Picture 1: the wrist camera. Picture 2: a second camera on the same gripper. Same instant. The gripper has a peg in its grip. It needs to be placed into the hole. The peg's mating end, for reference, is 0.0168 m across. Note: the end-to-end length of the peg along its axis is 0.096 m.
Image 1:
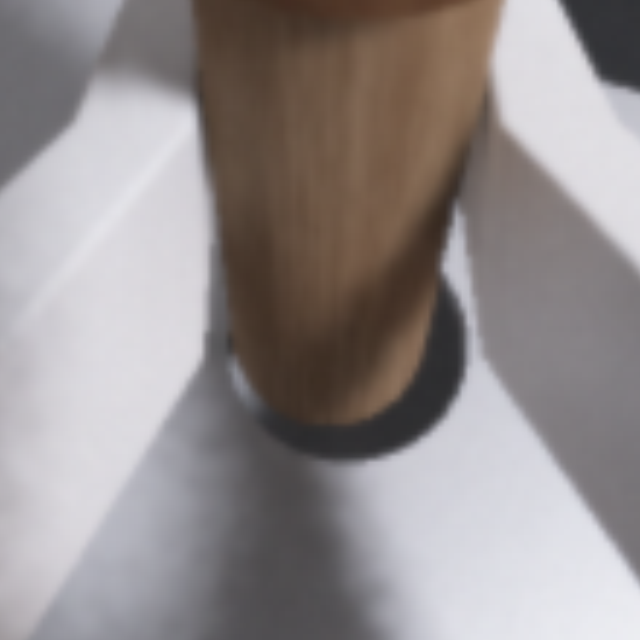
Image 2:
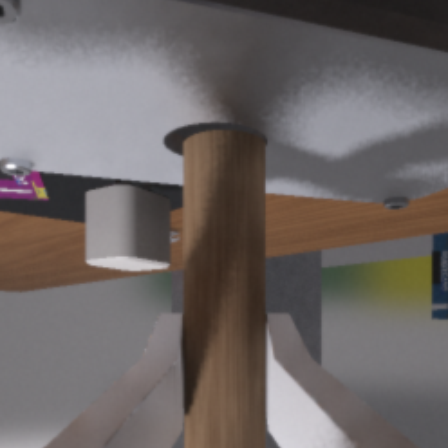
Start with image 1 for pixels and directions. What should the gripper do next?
Shift the peg 2 mm right. Then push it straight in.
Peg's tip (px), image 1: (327, 330)
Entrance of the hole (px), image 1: (348, 341)
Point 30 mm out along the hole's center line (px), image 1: (360, 220)
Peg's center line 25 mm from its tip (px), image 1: (333, 230)
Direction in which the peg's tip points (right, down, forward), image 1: [-0.02, 0.43, 0.90]
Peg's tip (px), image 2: (224, 145)
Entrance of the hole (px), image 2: (215, 143)
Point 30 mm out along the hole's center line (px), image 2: (215, 292)
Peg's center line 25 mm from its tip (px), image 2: (224, 268)
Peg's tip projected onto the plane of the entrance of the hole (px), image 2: (224, 145)
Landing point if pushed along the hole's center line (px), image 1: (327, 330)
